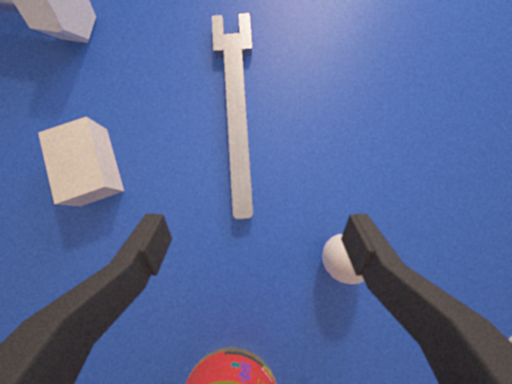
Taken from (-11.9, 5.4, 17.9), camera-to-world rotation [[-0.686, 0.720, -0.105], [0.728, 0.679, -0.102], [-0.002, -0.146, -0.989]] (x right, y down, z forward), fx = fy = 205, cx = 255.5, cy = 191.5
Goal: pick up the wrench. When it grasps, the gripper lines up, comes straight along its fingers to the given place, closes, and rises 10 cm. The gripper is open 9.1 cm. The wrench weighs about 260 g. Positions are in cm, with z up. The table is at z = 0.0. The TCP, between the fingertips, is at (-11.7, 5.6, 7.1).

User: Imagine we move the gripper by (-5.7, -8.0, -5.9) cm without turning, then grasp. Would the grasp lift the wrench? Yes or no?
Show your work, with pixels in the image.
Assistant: Open fingertips: (181, 113) and (285, 113)
Their height above the table: 1.2 cm
Way in: clear.
The fingers overlap it by 0.6 cm from their tips.
Width at the pads: 1.5 cm
Once gripped, the pads press on it head-on.
Weight: about 260 g
Center of mass: (236, 102)
The pads can hold that.
Answer: Yes
